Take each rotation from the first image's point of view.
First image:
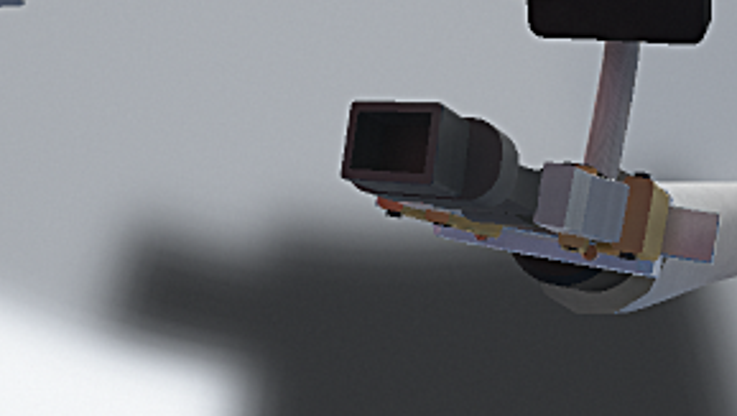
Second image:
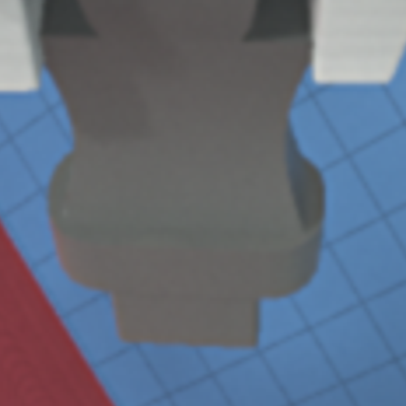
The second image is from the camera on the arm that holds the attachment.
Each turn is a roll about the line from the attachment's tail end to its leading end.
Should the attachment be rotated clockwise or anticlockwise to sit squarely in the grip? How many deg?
5° clockwise

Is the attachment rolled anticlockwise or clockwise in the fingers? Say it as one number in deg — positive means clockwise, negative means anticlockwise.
-5
